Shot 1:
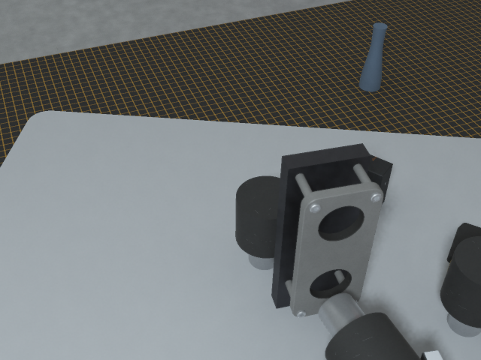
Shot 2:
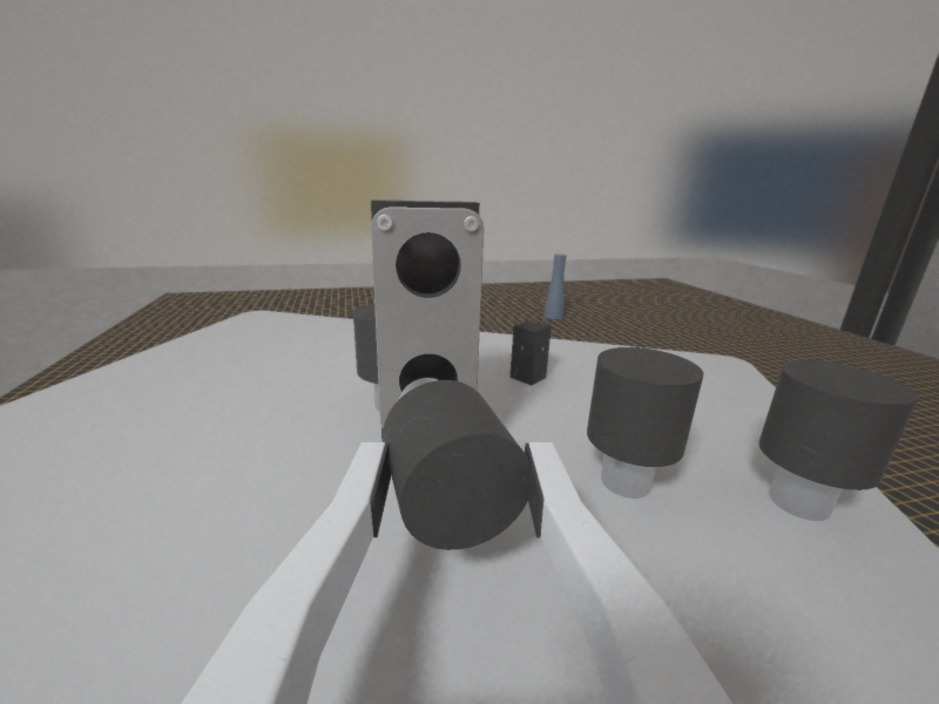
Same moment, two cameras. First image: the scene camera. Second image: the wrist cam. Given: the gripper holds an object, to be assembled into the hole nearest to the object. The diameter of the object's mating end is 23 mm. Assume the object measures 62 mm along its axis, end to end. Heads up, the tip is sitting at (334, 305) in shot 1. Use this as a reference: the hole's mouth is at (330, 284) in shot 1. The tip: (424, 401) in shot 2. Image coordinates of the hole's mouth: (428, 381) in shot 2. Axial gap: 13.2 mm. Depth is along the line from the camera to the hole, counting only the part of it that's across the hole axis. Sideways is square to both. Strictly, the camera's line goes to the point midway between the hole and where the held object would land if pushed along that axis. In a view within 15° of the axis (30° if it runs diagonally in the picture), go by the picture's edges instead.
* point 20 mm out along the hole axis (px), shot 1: (343, 310)
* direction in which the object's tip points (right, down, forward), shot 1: [-0.43, -0.61, 0.67]
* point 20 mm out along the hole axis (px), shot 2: (430, 401)
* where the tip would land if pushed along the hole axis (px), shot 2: (423, 387)
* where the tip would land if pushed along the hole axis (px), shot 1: (326, 288)
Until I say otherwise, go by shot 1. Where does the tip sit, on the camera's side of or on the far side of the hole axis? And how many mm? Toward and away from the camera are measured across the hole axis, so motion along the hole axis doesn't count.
far side, 2.3 mm
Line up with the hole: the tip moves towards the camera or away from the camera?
towards
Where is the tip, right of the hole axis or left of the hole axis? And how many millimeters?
left, 3.5 mm
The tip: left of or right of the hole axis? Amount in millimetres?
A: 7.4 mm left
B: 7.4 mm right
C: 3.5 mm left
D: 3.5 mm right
C
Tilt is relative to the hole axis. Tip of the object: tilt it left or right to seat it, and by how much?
Right by 10°
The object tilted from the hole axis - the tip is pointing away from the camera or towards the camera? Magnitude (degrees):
towards, 4°
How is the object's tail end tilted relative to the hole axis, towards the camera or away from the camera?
away
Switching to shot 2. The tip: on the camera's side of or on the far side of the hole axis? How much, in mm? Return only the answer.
far side, 3.2 mm
